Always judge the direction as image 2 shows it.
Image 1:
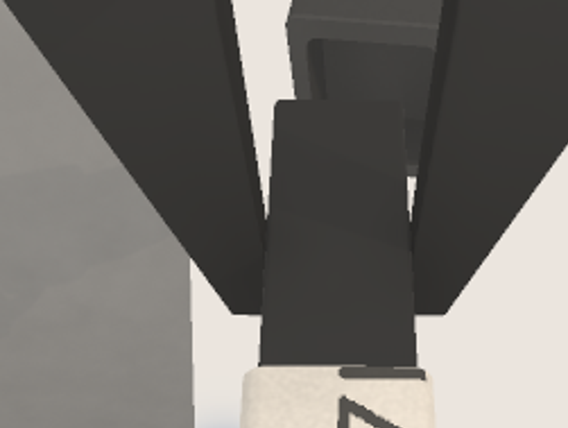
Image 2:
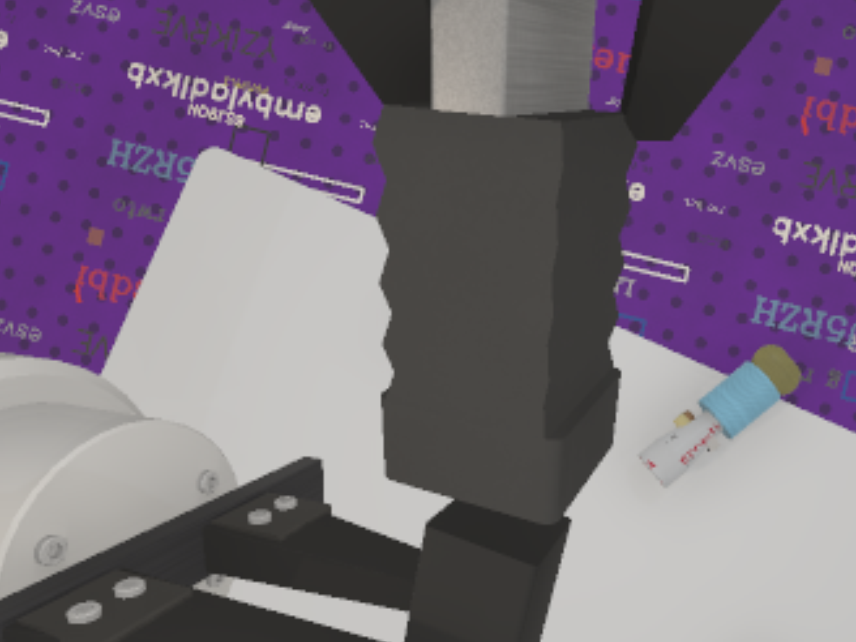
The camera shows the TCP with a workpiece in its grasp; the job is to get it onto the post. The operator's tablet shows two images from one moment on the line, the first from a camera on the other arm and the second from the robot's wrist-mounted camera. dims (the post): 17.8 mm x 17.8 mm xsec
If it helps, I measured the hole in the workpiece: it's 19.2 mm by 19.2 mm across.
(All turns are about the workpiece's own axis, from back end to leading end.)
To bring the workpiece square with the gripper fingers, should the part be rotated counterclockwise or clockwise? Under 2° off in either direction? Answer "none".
Counterclockwise
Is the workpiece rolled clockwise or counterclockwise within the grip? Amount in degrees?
23° clockwise
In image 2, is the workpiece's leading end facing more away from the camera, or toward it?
Away
